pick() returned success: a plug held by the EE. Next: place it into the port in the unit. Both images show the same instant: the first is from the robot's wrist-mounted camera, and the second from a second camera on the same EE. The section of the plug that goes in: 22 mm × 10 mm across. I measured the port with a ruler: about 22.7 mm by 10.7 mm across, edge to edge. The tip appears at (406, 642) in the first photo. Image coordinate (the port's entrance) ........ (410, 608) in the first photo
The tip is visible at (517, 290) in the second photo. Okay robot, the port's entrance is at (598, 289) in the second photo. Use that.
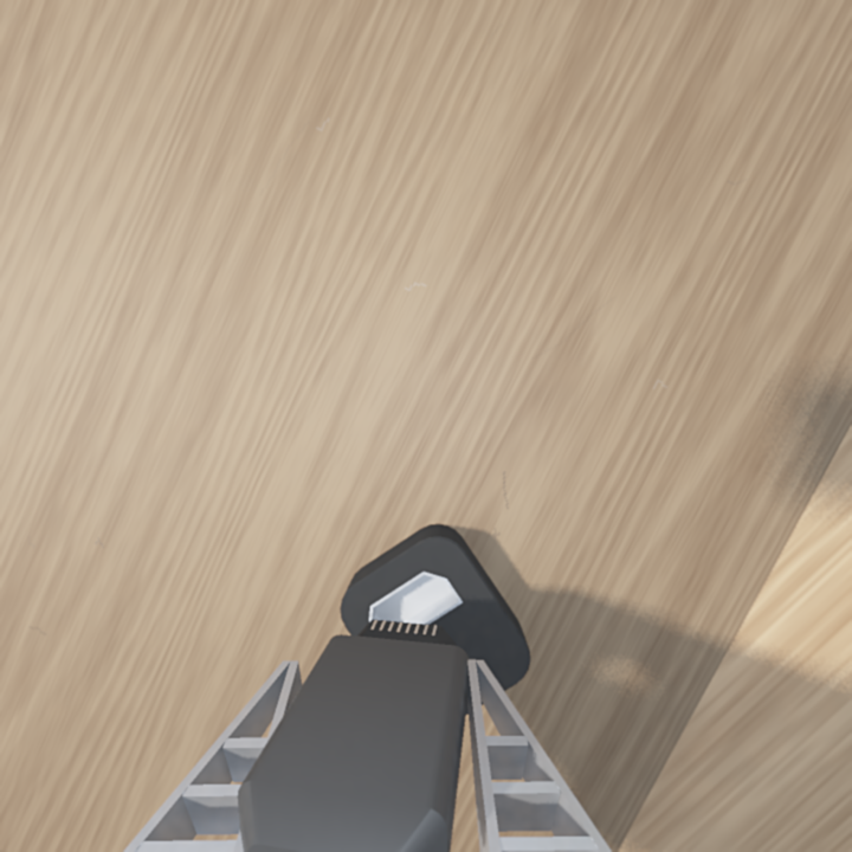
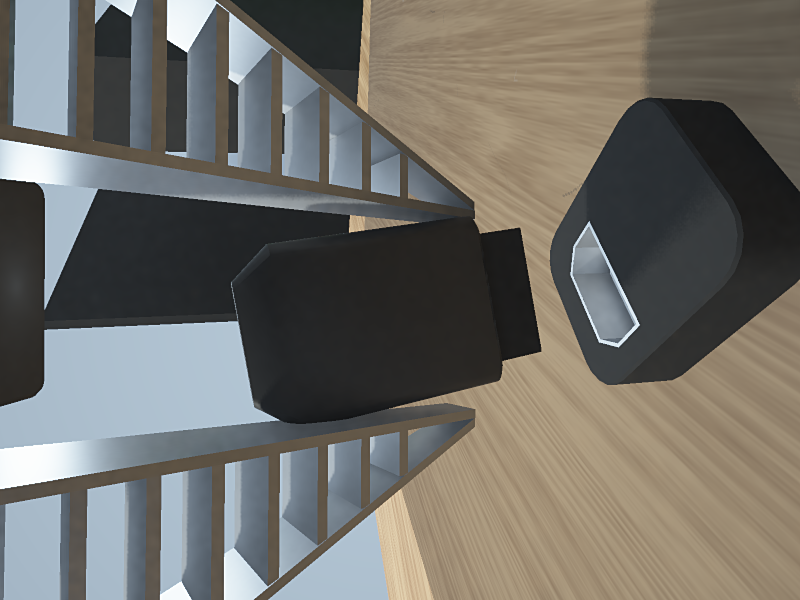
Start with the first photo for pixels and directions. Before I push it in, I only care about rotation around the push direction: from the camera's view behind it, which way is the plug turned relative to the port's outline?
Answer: Clockwise
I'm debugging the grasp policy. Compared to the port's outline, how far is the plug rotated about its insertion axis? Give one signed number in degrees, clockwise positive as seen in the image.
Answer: 34°
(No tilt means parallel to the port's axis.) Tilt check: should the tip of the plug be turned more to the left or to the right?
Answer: left
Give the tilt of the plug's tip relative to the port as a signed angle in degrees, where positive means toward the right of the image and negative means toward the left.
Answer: +7°
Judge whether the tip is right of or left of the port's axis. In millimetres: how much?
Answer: 0 mm
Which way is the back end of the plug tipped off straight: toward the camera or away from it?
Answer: The back end is tipped away from the camera.
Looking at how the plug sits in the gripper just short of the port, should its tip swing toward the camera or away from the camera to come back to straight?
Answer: Its tip should swing 6° away from the camera.
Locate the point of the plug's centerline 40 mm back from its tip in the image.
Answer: (346, 815)
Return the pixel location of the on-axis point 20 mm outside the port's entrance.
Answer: (404, 650)
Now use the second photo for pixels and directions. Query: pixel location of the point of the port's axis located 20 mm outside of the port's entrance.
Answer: (499, 292)
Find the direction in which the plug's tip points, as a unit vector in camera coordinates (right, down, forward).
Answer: [0.94, -0.17, 0.31]
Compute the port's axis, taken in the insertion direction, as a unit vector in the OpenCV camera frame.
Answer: [0.98, -0.04, 0.21]
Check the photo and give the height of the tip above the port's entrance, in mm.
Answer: 17 mm
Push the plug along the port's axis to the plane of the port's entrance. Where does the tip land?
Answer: (598, 288)
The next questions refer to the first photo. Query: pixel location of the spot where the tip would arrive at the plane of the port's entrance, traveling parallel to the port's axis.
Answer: (411, 608)
